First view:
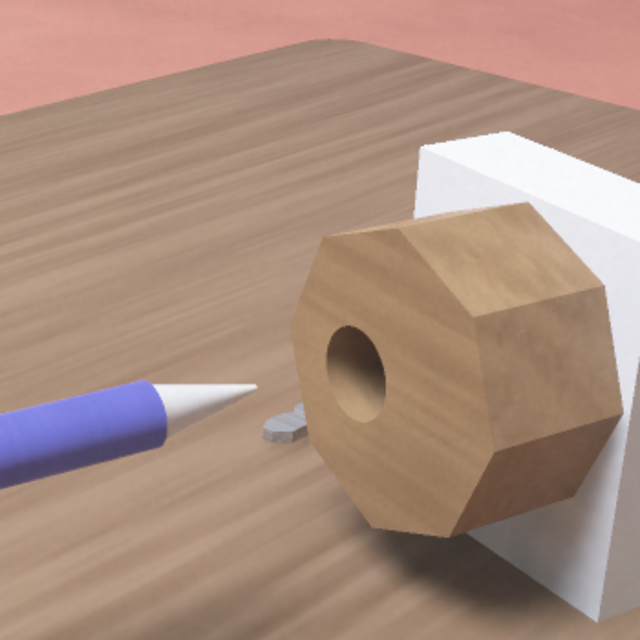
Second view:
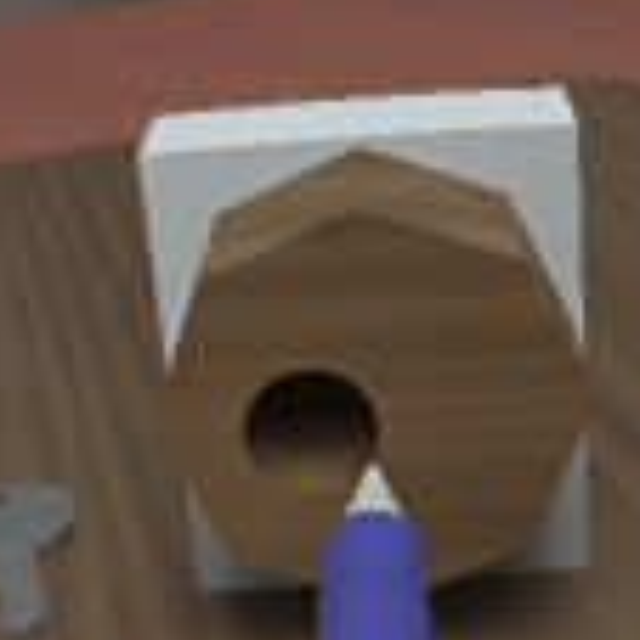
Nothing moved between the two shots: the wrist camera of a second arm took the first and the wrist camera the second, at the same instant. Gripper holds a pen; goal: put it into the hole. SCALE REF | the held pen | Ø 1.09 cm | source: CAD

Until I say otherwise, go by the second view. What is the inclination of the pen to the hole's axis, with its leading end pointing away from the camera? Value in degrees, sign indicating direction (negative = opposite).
0
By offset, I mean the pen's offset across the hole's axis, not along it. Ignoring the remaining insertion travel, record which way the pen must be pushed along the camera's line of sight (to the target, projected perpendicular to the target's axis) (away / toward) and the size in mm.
Away, 8.2 mm
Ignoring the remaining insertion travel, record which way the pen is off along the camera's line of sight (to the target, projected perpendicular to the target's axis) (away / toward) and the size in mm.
Toward, 8.2 mm
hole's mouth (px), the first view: (355, 374)
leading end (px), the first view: (255, 388)
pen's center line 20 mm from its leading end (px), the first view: (149, 414)
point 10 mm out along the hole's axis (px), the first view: (309, 385)
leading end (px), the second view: (373, 470)
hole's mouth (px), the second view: (311, 431)
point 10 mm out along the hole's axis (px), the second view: (308, 464)
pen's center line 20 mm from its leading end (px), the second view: (373, 555)
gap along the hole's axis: 27.5 mm
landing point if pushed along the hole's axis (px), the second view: (373, 376)
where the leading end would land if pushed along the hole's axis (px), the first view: (388, 354)
